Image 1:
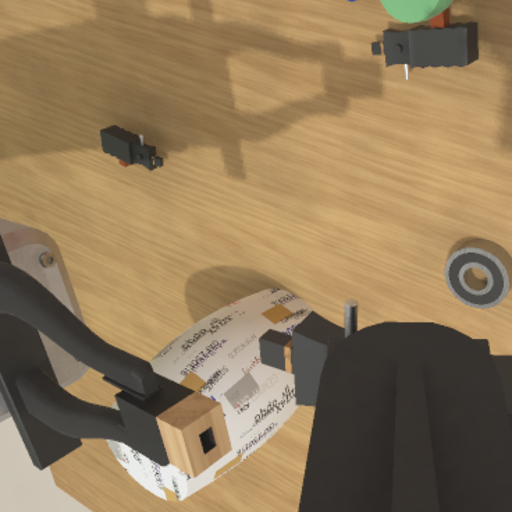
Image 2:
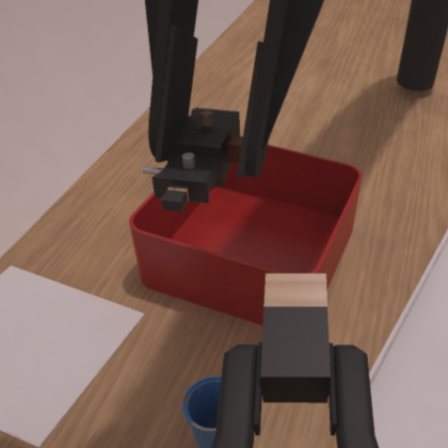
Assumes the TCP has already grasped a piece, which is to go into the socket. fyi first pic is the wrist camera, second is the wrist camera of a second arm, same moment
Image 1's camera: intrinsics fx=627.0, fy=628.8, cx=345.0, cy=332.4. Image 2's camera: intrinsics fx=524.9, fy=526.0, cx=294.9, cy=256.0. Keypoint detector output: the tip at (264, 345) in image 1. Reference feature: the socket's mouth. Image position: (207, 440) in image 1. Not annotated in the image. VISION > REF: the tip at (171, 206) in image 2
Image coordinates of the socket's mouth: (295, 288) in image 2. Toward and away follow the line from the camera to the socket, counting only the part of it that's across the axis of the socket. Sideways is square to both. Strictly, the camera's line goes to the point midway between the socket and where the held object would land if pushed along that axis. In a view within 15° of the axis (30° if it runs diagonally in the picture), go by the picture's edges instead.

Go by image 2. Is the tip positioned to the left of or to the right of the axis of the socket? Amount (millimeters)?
Left, 30.8 mm
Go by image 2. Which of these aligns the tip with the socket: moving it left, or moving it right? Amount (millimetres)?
Right, 30.8 mm
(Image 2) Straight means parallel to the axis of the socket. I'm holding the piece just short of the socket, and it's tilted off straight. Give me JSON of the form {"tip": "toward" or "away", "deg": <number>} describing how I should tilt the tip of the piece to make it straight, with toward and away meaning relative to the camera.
{"tip": "away", "deg": 9.6}
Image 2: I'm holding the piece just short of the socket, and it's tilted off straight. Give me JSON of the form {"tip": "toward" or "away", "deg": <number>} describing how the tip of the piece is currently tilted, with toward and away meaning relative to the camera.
{"tip": "toward", "deg": 9.6}
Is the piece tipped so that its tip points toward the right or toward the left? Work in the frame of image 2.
Its tip points toward the left.
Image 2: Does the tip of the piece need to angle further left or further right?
Further right
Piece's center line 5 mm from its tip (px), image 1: (290, 354)
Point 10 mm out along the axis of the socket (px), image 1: (239, 457)
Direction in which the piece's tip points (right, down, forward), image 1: [-0.89, -0.27, 0.38]
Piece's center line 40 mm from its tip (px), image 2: (213, 135)
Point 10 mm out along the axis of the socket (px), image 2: (295, 254)
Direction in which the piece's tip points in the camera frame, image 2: [-0.14, 0.62, -0.78]
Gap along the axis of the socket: 25.1 mm
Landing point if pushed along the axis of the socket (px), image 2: (153, 286)
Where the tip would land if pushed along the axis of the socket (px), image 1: (170, 311)
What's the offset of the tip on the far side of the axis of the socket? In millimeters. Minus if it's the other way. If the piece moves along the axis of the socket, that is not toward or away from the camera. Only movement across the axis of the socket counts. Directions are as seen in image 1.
-23.9
